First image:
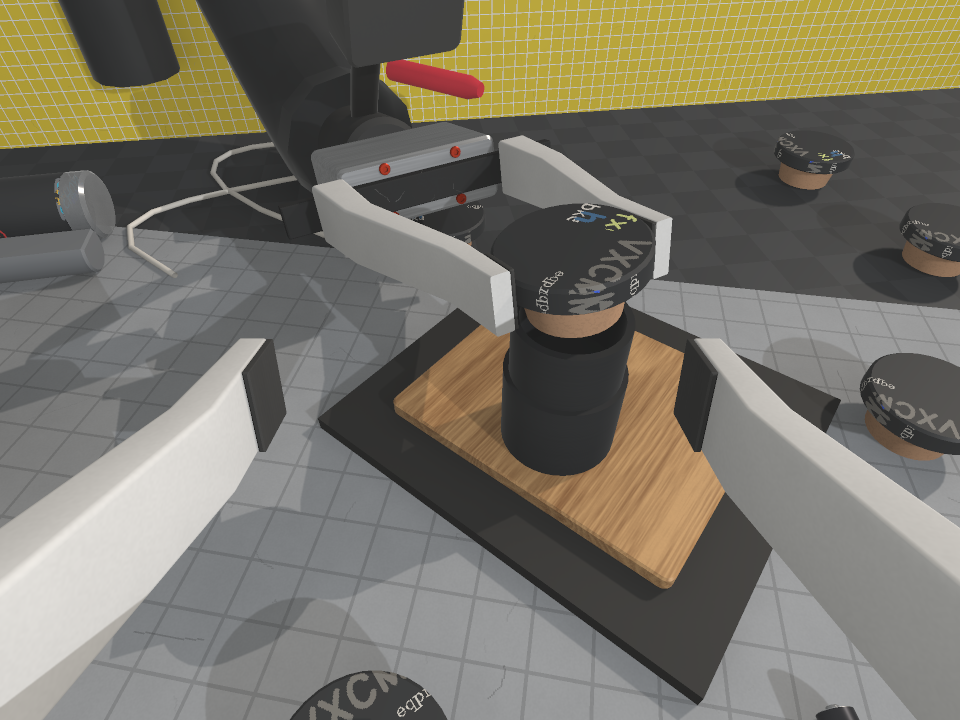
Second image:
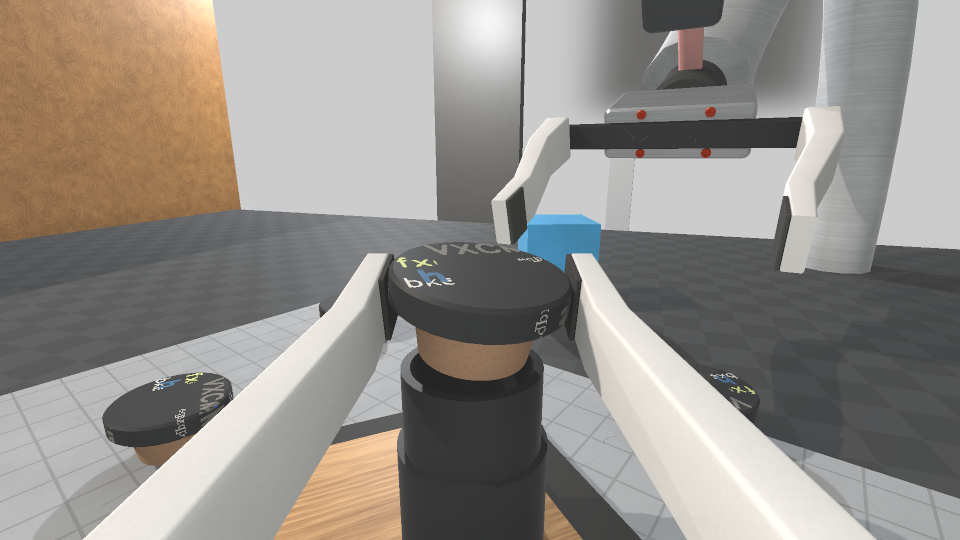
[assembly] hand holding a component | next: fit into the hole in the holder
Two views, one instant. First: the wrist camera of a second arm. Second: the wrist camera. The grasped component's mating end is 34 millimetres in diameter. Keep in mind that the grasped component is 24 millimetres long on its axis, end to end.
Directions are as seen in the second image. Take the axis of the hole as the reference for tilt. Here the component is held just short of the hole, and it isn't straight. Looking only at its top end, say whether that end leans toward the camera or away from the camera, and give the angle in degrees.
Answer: Toward the camera, 6°

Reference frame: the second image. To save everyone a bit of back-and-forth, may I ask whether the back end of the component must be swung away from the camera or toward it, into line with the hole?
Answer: Away

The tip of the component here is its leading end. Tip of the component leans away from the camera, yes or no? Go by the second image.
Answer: Yes

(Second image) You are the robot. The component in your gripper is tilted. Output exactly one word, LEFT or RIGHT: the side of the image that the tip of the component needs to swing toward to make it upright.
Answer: RIGHT

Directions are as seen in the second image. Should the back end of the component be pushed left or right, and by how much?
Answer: Left, 6°

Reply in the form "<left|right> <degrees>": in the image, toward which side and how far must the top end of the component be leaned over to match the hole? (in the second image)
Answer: left 6
